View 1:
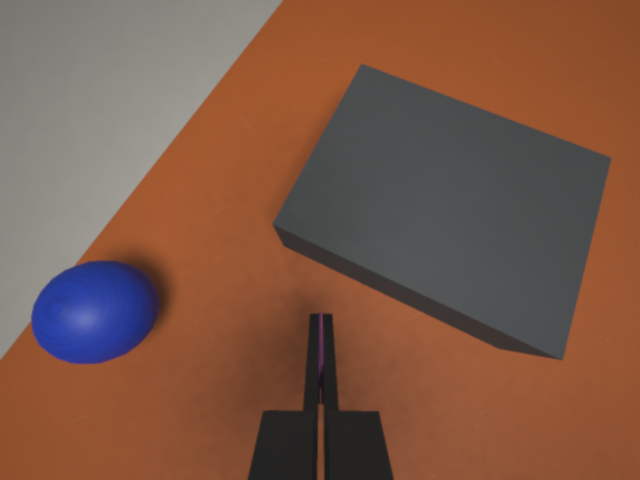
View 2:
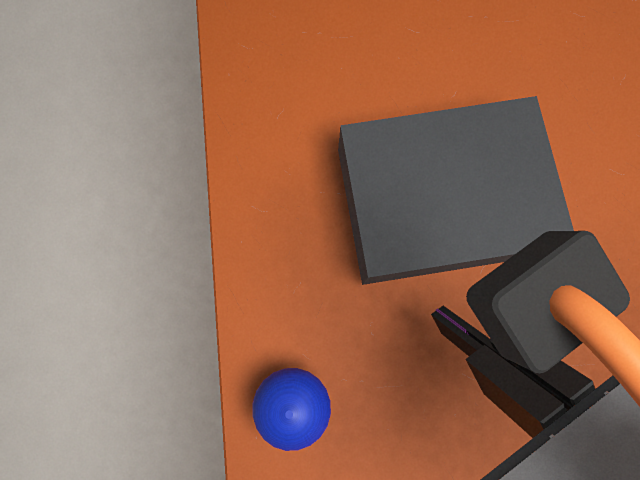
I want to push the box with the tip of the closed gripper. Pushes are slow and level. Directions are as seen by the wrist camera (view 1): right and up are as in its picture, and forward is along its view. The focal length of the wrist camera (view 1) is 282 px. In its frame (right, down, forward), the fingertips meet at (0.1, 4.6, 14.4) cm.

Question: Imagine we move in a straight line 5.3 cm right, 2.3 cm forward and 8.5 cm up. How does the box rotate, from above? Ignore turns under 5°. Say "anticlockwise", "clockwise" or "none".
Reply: clockwise

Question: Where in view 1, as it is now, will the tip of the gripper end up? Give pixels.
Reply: (410, 173)

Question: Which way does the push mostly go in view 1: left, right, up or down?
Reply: up

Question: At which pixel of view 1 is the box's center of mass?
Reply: (430, 206)

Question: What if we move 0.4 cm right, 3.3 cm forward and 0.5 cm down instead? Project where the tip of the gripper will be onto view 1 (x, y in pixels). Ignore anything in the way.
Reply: (327, 321)

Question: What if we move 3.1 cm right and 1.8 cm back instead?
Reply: (390, 342)
